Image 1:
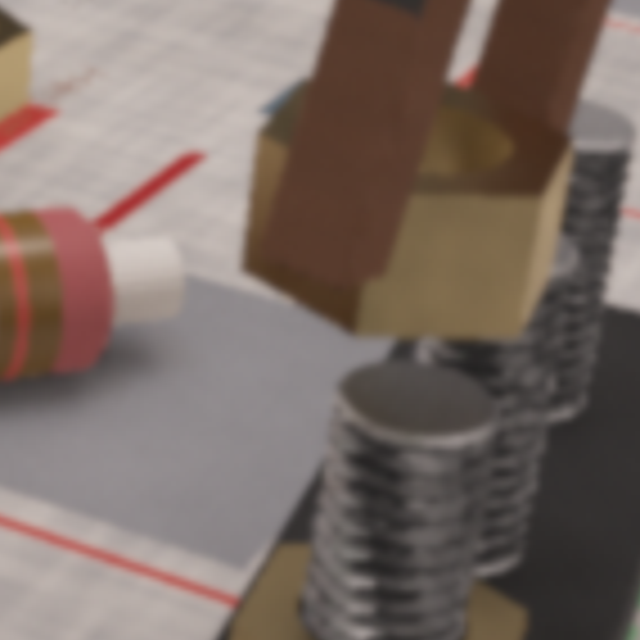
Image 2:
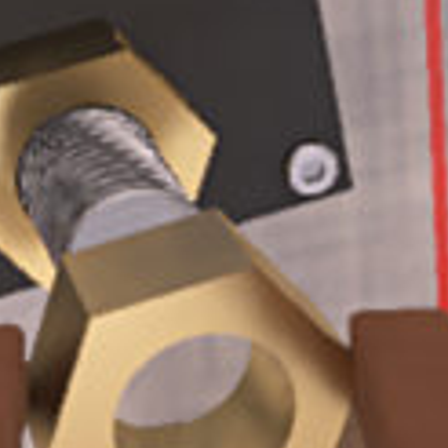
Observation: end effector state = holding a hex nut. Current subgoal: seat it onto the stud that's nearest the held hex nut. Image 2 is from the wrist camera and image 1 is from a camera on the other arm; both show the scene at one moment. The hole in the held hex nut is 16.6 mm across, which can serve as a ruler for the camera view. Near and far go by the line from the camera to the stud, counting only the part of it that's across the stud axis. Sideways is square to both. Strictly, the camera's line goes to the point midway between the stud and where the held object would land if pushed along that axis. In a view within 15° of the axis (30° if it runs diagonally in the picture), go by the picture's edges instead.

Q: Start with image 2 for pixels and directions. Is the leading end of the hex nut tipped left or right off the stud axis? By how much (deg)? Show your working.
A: Leading end at (166, 349)
10 mm back along its center line: (194, 399)
If it were straight, that would be at (194, 399)
The difference has a component of 0.0 px right
At about 11.26 px/mm, that's 0.0 / 11.26 = 0.0 mm
Its back end leans asin(0.0 / 10) = 0° that way
Answer: 0°
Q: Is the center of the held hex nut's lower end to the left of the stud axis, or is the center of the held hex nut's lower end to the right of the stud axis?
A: Left
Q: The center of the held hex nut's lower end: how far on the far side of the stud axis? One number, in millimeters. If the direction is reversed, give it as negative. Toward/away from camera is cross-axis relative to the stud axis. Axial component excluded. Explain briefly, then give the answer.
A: Image 2: leading end at (166, 349), stud at (139, 262)
Image 1: leading end at (397, 273), stud at (417, 397)
Let g be the gap along the axis, d the offset away from image 2's camera, and s the offset to the right in image 2
s ≈ -1.8 mm
In image 2 it looks 8.4 mm out along the axis: 0.47 g + 0.88 d + 0.01 s = 8.4
In image 1 it looks 10.7 mm out along the axis: 0.88 g - 0.03 d - 0.47 s = 10.7
Solving: g = 11.3 mm, d = 3.5 mm
Answer: 3.5
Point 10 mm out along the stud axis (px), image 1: (433, 300)
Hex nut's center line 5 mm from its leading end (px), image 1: (404, 223)
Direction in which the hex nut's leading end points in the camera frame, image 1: [-0.11, 0.89, 0.43]
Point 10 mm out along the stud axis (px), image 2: (164, 305)
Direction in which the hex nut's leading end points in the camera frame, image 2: [-0.23, -0.35, 0.91]
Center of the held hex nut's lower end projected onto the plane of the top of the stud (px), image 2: (138, 298)
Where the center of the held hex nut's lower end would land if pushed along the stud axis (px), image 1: (380, 383)
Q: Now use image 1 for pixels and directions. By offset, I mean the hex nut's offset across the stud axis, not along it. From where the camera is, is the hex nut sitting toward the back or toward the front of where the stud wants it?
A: back
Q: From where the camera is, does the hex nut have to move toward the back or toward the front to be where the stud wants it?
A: front
